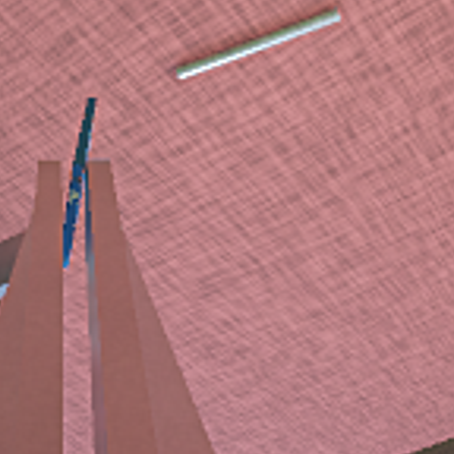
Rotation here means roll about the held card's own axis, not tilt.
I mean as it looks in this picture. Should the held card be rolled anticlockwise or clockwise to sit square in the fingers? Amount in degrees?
Anticlockwise, 7°
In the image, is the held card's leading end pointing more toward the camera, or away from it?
Away
